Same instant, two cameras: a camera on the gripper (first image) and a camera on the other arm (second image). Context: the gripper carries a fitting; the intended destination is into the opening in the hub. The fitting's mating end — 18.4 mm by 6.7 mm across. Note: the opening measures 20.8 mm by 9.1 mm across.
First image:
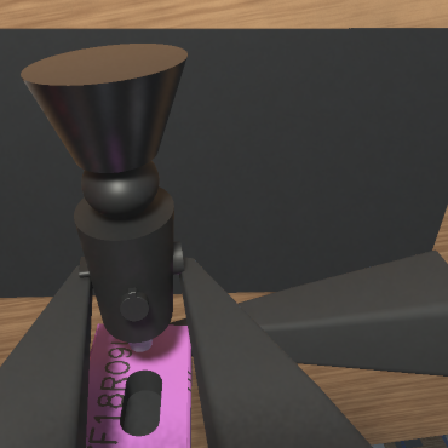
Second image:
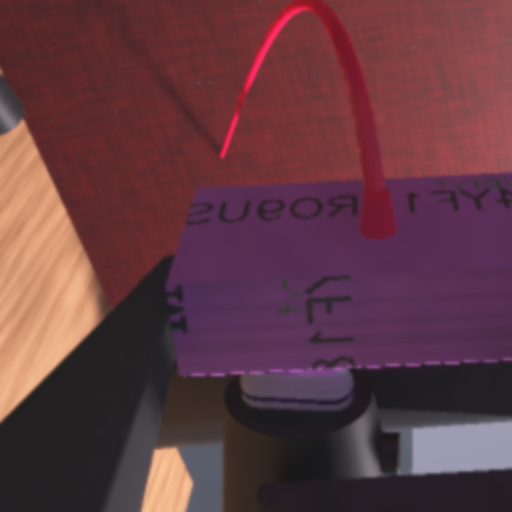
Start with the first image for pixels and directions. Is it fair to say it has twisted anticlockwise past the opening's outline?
Yes
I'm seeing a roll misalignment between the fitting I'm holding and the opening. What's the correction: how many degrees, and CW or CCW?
8° CW
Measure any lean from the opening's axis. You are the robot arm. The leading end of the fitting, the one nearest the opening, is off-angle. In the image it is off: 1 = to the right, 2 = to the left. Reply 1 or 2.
1
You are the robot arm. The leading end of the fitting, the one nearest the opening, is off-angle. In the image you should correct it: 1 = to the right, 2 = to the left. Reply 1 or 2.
2
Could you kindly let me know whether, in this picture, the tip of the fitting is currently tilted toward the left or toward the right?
The tip is tilted toward the right.
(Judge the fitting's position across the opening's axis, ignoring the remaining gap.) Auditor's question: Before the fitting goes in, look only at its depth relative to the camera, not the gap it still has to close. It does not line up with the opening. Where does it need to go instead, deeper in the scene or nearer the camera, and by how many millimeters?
Nearer the camera, 14 mm
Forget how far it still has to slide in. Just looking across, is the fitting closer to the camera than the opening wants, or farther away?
farther away
